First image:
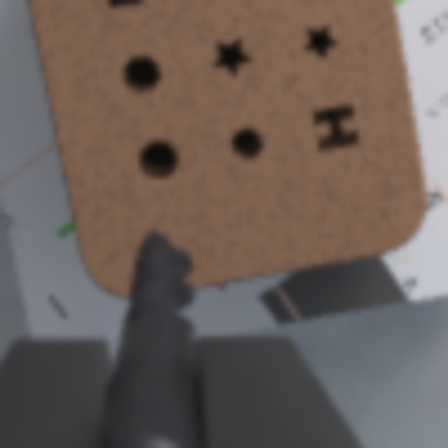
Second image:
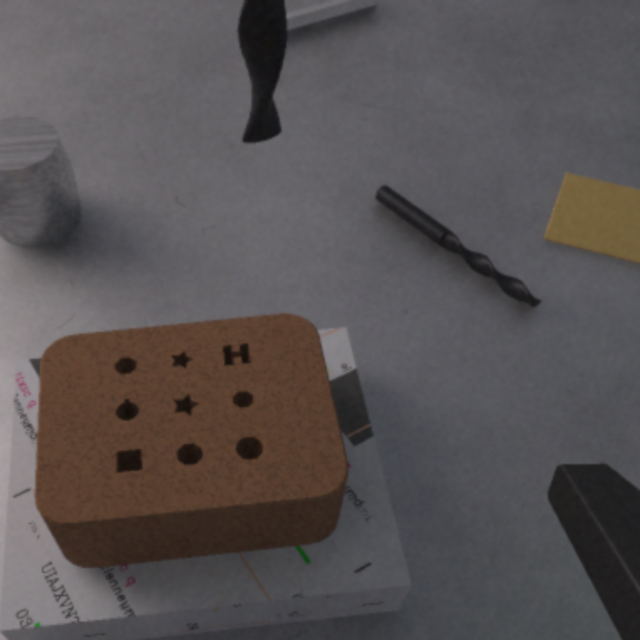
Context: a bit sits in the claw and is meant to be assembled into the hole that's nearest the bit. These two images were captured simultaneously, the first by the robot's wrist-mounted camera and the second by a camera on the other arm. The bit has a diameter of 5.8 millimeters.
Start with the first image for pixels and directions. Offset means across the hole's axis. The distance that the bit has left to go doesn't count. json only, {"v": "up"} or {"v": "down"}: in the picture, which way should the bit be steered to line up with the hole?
{"v": "up"}

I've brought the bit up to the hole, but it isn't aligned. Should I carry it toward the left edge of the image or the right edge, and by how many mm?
The left edge, 0.9 mm
